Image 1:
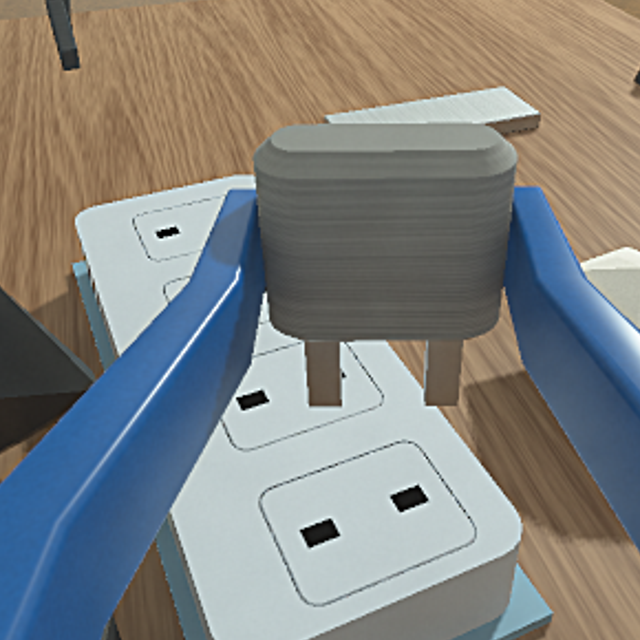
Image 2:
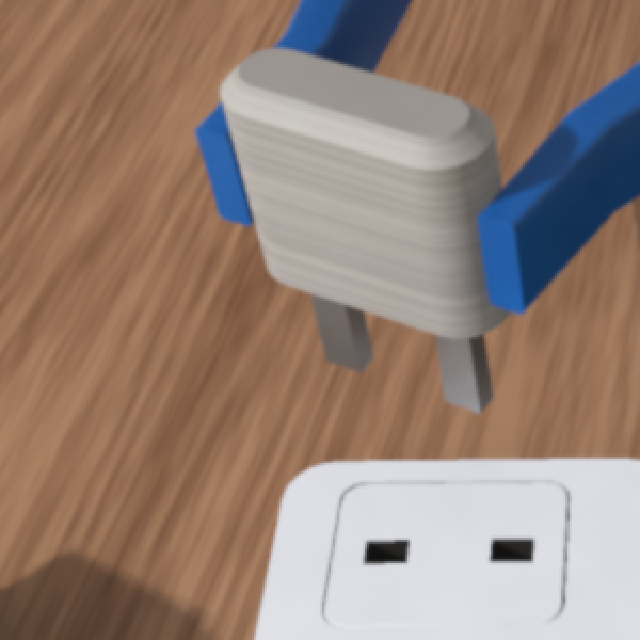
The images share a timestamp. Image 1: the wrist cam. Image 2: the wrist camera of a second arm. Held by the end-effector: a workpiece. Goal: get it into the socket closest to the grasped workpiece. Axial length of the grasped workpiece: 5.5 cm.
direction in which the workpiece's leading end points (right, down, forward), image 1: [0.02, 0.81, 0.59]
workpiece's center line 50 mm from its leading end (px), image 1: (384, 167)
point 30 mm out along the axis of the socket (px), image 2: (426, 434)
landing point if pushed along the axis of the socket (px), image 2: (439, 533)
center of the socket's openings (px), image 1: (365, 515)
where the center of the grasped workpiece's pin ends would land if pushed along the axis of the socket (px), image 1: (382, 526)
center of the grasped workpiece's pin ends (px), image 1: (382, 401)
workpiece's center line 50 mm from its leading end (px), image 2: (358, 123)
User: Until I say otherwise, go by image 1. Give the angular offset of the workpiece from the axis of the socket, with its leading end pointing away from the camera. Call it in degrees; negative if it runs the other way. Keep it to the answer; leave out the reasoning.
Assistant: 0.0
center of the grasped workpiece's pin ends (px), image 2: (409, 381)
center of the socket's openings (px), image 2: (449, 551)
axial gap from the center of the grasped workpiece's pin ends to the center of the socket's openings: 0.038 m
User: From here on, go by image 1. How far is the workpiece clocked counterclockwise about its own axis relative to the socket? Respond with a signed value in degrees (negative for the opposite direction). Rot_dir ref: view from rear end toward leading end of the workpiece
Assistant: -25.3
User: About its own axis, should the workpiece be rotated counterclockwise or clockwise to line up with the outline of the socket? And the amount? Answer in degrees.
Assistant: counterclockwise, 25.3°
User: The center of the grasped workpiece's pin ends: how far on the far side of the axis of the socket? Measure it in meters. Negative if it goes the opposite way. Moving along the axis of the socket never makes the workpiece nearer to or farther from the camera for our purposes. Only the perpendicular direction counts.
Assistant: -0.003
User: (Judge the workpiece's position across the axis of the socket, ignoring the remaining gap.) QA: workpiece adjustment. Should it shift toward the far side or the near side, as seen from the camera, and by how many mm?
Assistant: Far side, 3 mm
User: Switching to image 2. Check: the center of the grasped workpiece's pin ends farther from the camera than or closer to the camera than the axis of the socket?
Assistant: farther
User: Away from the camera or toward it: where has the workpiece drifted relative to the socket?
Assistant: Away from it
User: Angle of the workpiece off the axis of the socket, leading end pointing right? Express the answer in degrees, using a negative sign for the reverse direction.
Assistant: 0.0
